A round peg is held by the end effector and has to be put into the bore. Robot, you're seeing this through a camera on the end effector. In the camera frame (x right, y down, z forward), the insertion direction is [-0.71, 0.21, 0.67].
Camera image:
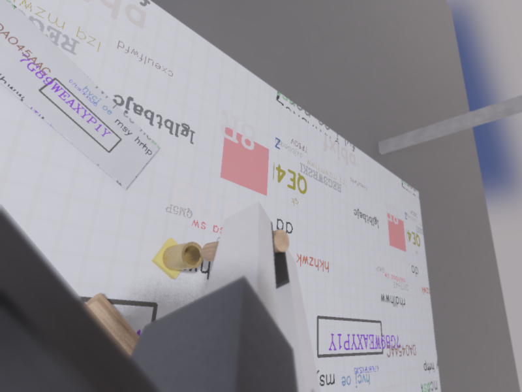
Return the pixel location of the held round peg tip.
[202, 253]
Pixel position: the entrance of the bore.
[192, 254]
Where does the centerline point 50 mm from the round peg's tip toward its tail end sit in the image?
[275, 241]
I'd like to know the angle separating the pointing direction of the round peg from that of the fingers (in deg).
55.0°
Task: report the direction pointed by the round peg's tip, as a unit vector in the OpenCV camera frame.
[-0.71, 0.21, 0.67]
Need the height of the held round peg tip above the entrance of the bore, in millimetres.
9 mm
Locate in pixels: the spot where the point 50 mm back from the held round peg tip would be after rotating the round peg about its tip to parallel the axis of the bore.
[275, 241]
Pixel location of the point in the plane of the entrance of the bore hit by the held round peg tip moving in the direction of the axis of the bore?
[192, 254]
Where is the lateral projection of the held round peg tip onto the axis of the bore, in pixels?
[203, 253]
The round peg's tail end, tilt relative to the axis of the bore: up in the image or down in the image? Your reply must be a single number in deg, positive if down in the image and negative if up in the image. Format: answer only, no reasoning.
0.0
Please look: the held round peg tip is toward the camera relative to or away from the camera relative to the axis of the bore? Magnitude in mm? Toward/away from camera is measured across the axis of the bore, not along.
0 mm
